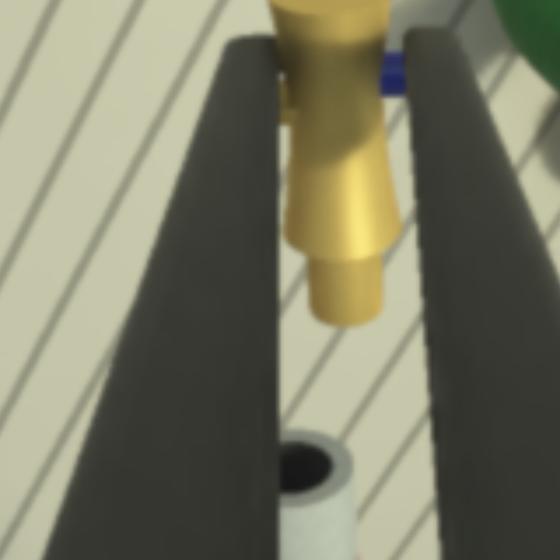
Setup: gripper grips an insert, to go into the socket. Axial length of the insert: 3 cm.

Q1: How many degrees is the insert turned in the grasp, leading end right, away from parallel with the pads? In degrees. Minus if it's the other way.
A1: 0
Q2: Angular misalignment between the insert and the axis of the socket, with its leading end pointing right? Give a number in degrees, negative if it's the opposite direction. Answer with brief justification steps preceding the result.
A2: Leading end at [346, 307]
20 mm back along its center line: [334, 95]
If it were straight, that would be at [334, 96]
The difference has a component of 0.0 px left
At about 12.72 px/mm, that's 0.0 / 12.72 = 0.0 mm
Its rear end leans asin(0.0 / 20) = 0° that way
Final answer: 0
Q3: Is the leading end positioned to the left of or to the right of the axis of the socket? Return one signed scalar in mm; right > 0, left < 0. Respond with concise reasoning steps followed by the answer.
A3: Leading end at [346, 307], socket at [290, 467]
Gap along the axis ≈ 9.1 mm
Pushed straight in, it lands at [351, 396]
Its miss has a component of 65.4 px right
Scale that way ≈ 11.98 px/mm
Offset = 65.4 / 11.98 = 5.5 mm
Final answer: 5.5
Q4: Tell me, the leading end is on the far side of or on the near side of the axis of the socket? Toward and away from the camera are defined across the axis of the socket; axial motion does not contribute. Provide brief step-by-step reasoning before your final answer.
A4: Leading end at [346, 307], socket at [290, 467]
Gap along the axis ≈ 9.1 mm
Pushed straight in, it lands at [351, 396]
Its miss has a component of 67.1 px to the far side
Scale that way ≈ 7.25 px/mm
Offset = 67.1 / 7.25 = 9.3 mm
Final answer: far side
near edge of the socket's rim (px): [291, 495]
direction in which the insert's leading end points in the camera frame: [0.05, 0.86, 0.51]
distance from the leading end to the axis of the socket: 10.7 mm
